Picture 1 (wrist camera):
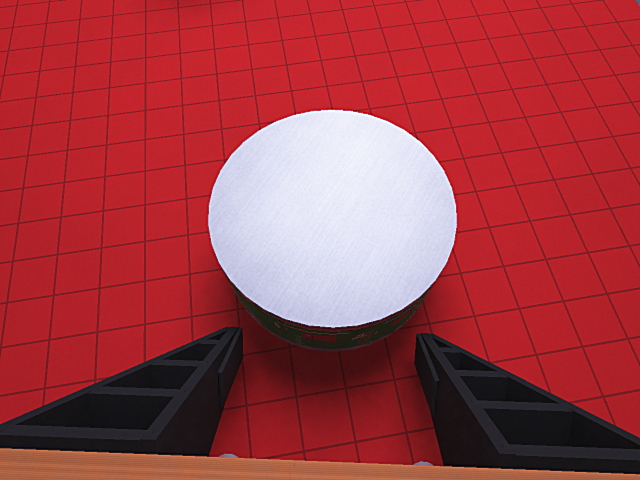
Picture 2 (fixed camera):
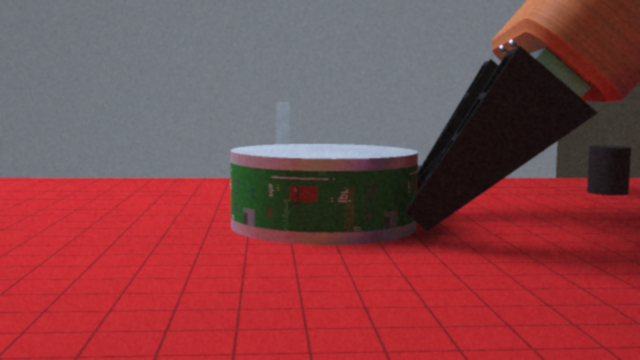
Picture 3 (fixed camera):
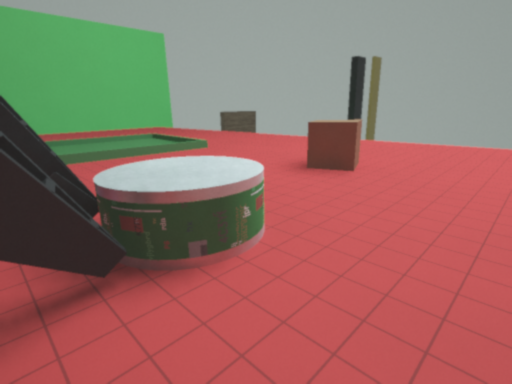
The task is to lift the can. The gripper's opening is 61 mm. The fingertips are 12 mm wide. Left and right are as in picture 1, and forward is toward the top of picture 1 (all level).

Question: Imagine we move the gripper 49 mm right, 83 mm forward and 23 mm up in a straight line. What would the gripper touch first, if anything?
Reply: The can
